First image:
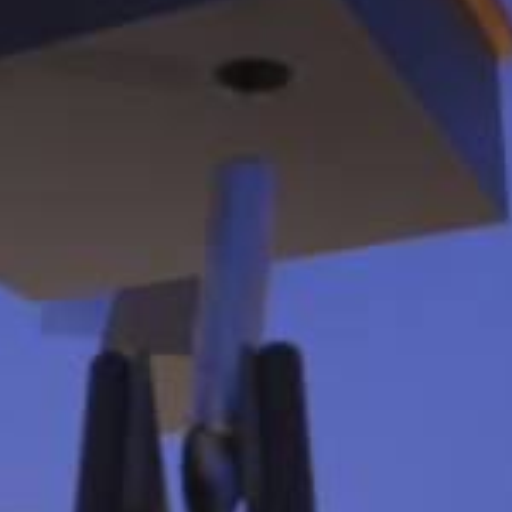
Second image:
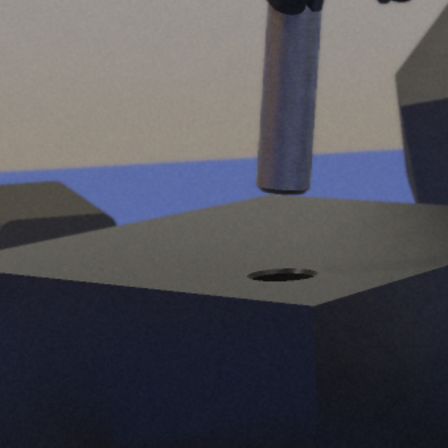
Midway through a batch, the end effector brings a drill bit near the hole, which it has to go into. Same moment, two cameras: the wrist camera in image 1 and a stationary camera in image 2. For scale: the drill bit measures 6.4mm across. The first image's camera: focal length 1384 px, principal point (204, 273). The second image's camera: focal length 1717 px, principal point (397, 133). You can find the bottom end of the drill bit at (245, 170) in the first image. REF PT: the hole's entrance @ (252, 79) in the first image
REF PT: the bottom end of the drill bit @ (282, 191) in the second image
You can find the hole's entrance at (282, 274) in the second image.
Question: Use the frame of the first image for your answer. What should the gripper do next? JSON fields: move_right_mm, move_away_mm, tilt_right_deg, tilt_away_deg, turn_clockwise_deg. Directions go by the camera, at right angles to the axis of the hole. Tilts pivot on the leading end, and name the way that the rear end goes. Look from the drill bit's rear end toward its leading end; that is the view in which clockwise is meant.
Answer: {"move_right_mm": 0.7, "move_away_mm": -0.5, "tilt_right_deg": 5, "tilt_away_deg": 3, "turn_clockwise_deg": 0}
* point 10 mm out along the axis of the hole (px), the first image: (252, 169)
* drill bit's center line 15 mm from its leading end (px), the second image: (291, 65)
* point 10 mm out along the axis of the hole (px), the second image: (279, 190)
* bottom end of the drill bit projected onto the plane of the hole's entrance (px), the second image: (285, 273)
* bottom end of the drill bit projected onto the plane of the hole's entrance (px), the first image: (245, 81)

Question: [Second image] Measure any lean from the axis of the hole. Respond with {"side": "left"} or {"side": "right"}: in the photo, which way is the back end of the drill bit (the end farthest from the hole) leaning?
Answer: {"side": "right"}

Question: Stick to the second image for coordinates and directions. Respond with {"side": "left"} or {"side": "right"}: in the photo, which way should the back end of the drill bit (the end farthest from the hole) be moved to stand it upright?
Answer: {"side": "left"}
